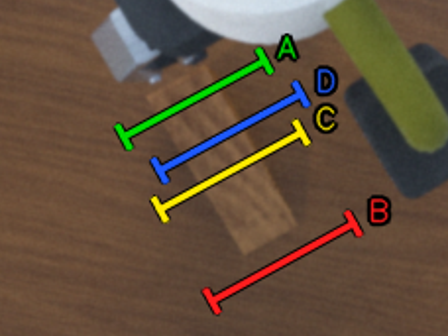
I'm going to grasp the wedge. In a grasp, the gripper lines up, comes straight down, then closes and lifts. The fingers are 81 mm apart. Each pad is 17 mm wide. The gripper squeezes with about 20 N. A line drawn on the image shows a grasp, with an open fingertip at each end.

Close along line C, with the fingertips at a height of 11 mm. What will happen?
It's held firmly, and lifts cleanly.
